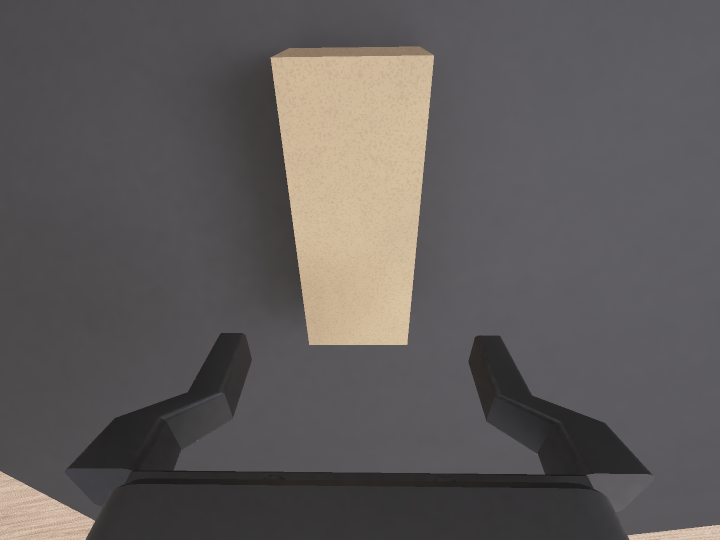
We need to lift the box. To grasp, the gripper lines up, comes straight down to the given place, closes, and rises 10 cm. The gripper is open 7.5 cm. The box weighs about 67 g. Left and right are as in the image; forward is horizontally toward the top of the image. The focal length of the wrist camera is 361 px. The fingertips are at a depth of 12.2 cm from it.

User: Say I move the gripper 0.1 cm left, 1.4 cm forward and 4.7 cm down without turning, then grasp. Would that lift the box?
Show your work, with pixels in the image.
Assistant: Open fingertips: [269, 240] and [448, 241]
Their height above the table: 4.3 cm
Way in: clear.
Between the pads: nothing. They close 0.6 cm short of it.
Answer: No.

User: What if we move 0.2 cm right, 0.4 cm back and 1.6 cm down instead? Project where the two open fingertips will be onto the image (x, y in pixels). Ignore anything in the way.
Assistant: [266, 323] and [464, 325]

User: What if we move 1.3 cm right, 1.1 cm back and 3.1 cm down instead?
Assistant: [303, 310] and [480, 312]

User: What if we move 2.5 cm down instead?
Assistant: [265, 300] and [456, 302]

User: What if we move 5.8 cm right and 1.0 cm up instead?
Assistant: [424, 373] and [663, 375]

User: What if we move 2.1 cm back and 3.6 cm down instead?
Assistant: [277, 319] and [443, 321]

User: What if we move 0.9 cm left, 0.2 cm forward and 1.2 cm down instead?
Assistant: [232, 318] and [440, 320]

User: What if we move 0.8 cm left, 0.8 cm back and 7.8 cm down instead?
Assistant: [274, 246] and [417, 247]

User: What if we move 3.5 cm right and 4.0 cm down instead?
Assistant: [354, 278] and [531, 279]
